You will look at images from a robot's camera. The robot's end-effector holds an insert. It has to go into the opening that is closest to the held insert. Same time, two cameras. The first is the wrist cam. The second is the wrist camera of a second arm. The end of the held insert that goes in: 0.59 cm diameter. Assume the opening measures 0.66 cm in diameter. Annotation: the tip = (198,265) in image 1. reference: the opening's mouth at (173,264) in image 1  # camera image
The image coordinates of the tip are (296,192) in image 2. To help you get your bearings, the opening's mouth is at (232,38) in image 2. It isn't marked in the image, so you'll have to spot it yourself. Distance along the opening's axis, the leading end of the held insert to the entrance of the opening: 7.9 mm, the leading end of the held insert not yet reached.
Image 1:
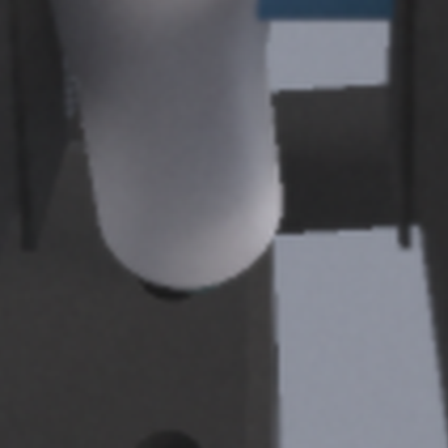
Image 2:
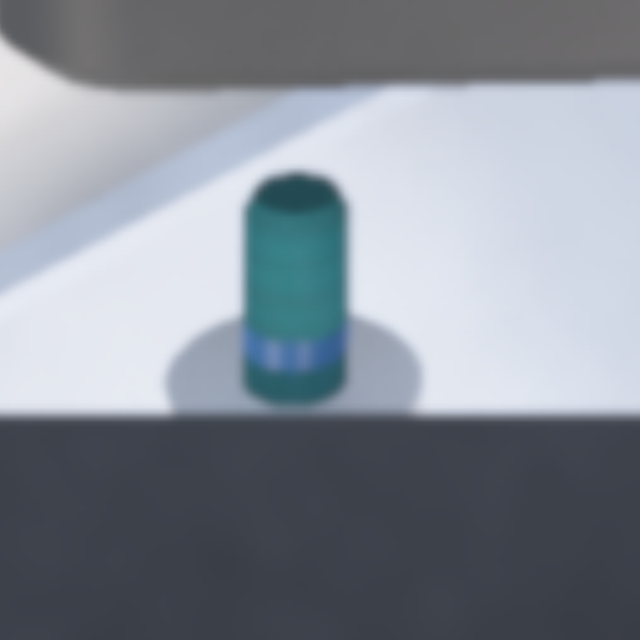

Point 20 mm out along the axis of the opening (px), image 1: (158,163)
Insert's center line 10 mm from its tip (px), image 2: (294,354)
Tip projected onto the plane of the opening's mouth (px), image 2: (292,58)
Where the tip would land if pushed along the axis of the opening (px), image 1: (203,301)

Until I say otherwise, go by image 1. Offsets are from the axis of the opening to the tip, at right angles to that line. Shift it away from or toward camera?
Away

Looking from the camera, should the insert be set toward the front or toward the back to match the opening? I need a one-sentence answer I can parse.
It should be set toward the back.

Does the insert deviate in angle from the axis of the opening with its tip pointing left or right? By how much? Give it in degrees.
0°

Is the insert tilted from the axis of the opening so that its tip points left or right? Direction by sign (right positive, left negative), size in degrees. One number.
0

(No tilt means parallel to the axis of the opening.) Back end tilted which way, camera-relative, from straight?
Away from the camera.

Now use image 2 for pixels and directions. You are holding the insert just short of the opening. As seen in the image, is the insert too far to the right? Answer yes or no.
Yes

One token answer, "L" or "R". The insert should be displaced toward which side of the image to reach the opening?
L
